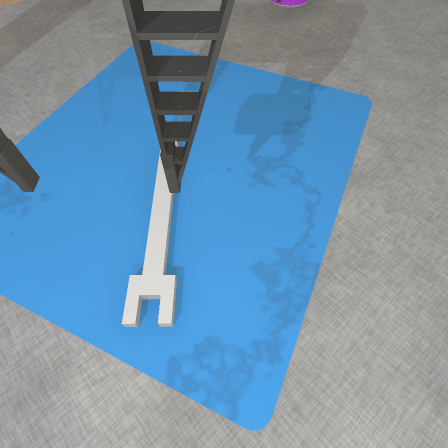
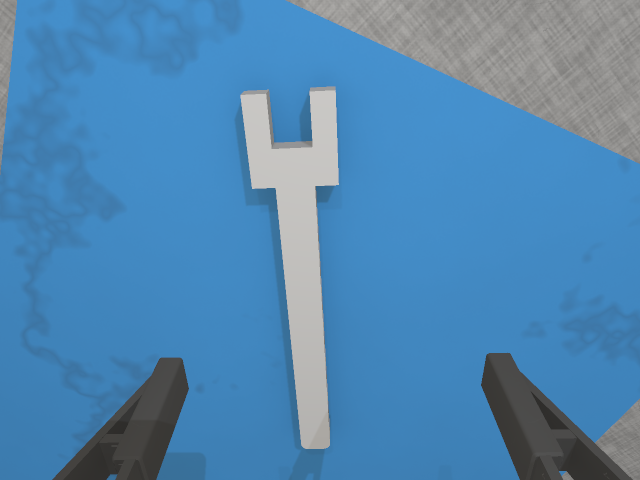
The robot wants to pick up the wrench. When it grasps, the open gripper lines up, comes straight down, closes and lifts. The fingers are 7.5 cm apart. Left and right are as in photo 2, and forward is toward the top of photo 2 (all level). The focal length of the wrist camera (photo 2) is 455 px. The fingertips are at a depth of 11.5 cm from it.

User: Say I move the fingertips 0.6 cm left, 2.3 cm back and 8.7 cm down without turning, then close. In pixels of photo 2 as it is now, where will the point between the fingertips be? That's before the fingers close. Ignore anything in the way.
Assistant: (316, 272)

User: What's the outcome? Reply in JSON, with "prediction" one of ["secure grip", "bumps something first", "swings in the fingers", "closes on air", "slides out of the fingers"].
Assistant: {"prediction": "secure grip"}

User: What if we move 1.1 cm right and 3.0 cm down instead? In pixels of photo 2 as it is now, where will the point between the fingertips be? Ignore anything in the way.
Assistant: (368, 302)

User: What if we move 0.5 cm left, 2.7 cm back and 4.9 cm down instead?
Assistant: (318, 333)

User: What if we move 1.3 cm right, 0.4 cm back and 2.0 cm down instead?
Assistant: (375, 333)

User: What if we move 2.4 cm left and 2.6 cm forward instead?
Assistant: (231, 282)

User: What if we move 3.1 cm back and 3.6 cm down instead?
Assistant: (330, 365)

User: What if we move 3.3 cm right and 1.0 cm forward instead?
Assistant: (469, 341)

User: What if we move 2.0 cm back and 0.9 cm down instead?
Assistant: (332, 401)
